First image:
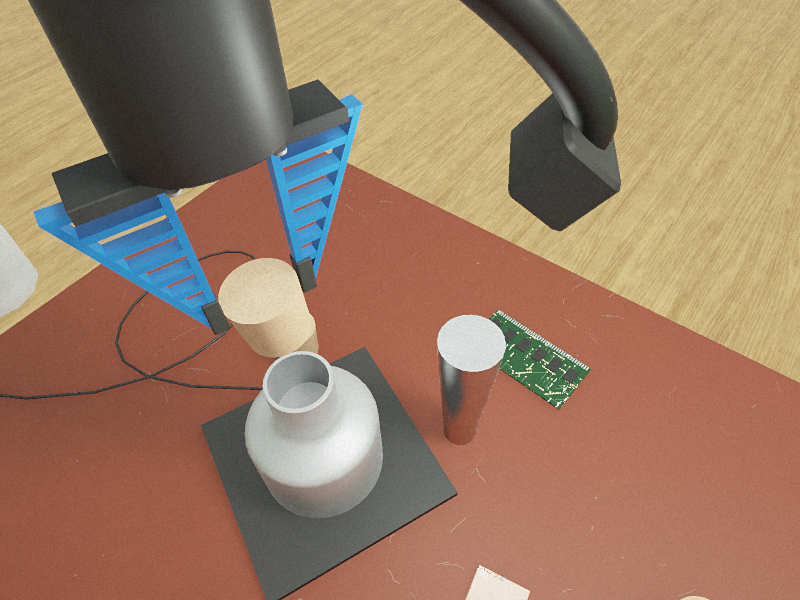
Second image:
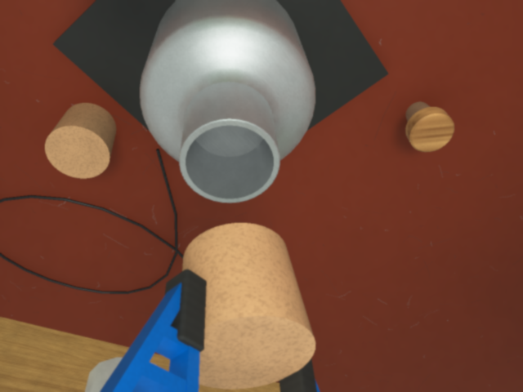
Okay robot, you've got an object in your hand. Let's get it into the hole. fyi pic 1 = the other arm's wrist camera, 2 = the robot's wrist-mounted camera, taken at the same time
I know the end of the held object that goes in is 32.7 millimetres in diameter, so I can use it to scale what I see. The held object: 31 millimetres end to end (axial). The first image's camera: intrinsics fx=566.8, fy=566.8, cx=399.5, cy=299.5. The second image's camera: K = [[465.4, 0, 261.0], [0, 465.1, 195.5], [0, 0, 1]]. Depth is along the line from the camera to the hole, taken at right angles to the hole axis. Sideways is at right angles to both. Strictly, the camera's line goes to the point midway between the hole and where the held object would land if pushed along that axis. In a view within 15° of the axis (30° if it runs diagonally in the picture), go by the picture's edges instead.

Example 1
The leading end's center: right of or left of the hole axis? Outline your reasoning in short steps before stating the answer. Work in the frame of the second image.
Leading end at (235,259), hole at (230,164)
Gap along the axis ≈ 50.3 mm
Pushed straight in, it lands at (233,164)
Its miss has a component of 3.2 px right
Scale that way ≈ 2.63 px/mm
Offset = 3.2 / 2.63 = 1.2 mm
So: right
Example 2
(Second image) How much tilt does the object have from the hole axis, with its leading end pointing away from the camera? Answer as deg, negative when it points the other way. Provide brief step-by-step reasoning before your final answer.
If it were straight, the object would be seen about 46° from end-on
It's seen about 50° from end-on
Its back end leans 50 - 46 = 4° away from the camera, so its leading end points towards the camera
So: -4
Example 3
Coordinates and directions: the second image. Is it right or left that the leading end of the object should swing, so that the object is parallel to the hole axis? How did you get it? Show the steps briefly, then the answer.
Leading end at (235,259)
30 mm back along its center line: (246,352)
If it were straight, that would be at (238,347)
The difference has a component of 8.0 px right
At about 4.06 px/mm, that's 8.0 / 4.06 = 2.0 mm
Its back end leans asin(2.0 / 30) = 4° that way, so its leading end points left
So: right
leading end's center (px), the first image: (279,328)
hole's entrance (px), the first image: (298,380)
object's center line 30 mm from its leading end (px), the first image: (259,291)
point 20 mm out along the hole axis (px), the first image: (291,360)
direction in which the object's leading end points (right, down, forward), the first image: [0.11, 0.57, 0.81]
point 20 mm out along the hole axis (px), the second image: (230,196)
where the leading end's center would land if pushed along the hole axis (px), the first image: (297,382)
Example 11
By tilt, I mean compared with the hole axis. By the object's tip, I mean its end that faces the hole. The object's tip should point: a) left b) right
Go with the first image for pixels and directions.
a
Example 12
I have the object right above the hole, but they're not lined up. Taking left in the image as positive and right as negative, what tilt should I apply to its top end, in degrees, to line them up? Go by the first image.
-6°
